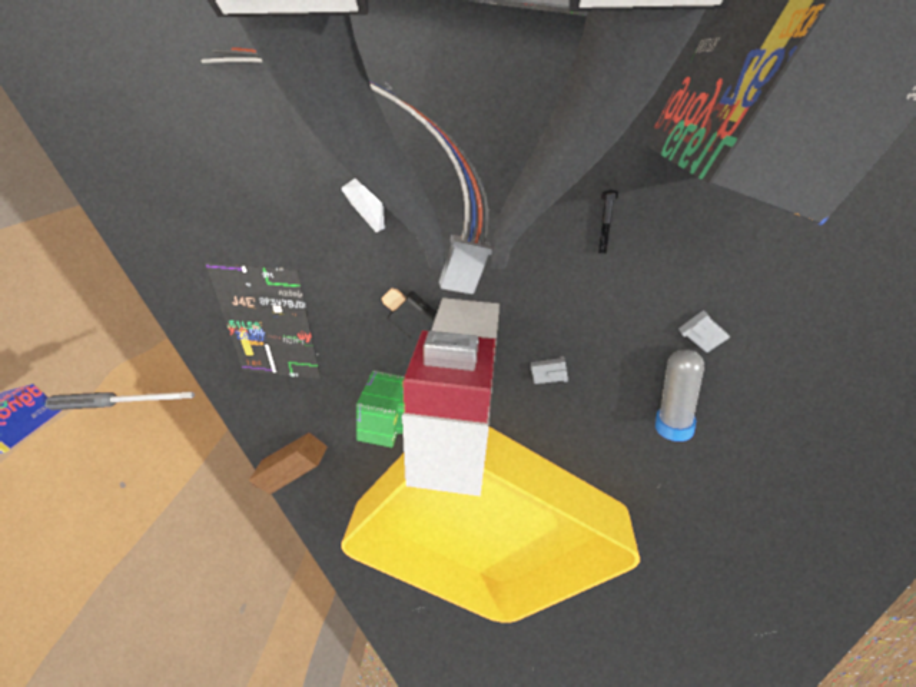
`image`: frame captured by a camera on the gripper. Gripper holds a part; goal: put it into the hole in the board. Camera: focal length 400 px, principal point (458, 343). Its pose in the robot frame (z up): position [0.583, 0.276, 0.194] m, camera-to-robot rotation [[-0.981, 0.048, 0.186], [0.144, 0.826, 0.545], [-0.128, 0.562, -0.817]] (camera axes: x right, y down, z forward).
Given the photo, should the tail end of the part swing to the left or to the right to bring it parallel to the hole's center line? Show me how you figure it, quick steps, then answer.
Leading end at (456, 288)
10 mm back along its center line: (464, 265)
If it were straight, that would be at (457, 263)
The difference has a component of 7.2 px to the right
At about 2.75 px/mm, that's 7.2 / 2.75 = 2.6 mm
Its tail end leans asin(2.6 / 10) = 15° that way, so its leading end points to the left
So: left
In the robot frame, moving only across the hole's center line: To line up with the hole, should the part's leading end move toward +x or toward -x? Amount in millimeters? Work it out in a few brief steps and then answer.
Move to the right ≈ -0.8 mm, along [-0.98, 0.19, -0.11]
Move further from the camera ≈ -18.2 mm, along [0.11, -0.02, -0.99]
x: -0.8 × -0.98 + -18.2 × 0.11 = -1.2 mm
So: -x, 1.2 mm
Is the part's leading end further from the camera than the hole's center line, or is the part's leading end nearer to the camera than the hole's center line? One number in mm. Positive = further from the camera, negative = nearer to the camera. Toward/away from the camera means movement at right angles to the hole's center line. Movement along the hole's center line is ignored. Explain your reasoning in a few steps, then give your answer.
Leading end at (456, 288), hole at (451, 340)
Gap along the axis ≈ 11.4 mm
Pushed straight in, it lands at (455, 314)
Its miss has a component of 26.0 px further from the camera
Scale that way ≈ 1.43 px/mm
Offset = 26.0 / 1.43 = 18.2 mm
So: +18.2
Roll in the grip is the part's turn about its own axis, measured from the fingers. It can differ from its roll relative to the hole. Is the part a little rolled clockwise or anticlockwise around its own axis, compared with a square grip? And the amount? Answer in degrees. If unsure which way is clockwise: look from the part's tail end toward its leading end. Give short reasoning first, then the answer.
Across its leading end, its midline runs from (439, 285) to (472, 290)
Square in the fingers, that would run from (439, 283) to (472, 292)
So it's rolled about 12° anticlockwise
So: anticlockwise, 12°
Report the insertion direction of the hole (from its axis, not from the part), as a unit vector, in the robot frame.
[0.19, 0.98, 0.00]
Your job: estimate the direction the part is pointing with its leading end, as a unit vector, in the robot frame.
[0.44, 0.90, 0.00]
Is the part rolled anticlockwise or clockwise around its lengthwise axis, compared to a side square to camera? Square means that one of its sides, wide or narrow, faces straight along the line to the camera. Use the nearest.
anticlockwise
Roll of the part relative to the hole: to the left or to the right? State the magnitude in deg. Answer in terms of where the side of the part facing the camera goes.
right, 19°
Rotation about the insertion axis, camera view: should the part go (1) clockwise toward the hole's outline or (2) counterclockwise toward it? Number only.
1
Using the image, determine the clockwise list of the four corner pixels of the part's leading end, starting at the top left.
(438, 281), (470, 287), (473, 294), (440, 288)
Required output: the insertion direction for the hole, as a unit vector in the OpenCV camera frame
[-0.04, 0.82, 0.57]
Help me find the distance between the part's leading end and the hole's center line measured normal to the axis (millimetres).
18.2 mm
